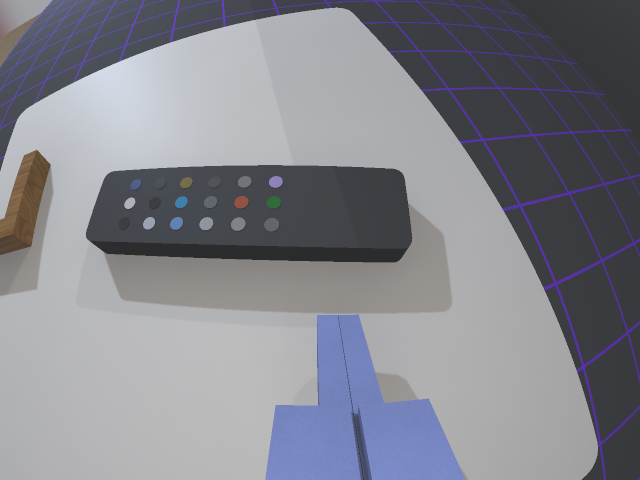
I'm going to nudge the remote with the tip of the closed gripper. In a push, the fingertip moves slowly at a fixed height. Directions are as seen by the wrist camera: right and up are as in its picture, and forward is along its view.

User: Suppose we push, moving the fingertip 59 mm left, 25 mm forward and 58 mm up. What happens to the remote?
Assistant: It slides along with almost no turn.

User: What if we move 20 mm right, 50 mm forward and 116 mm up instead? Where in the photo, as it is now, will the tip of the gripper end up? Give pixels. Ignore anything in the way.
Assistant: (365, 116)
